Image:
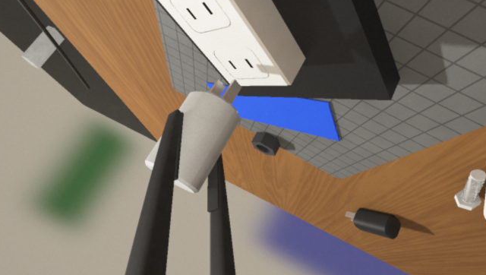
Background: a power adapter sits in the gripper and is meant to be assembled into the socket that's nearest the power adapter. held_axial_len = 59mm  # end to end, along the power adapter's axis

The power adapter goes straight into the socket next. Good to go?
Yes. It's lined up and straight, so push it straight in.
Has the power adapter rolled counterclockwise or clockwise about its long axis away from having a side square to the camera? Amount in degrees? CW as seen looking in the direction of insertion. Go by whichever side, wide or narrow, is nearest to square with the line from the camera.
34 degrees clockwise
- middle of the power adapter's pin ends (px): (229, 82)
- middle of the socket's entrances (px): (240, 64)
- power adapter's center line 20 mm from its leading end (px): (210, 113)
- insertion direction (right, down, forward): [0.49, -0.83, 0.27]
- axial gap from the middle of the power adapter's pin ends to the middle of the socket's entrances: 12.6 mm
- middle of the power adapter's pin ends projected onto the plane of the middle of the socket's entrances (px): (240, 64)
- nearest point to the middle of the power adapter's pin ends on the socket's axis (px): (229, 82)
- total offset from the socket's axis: 0.2 mm
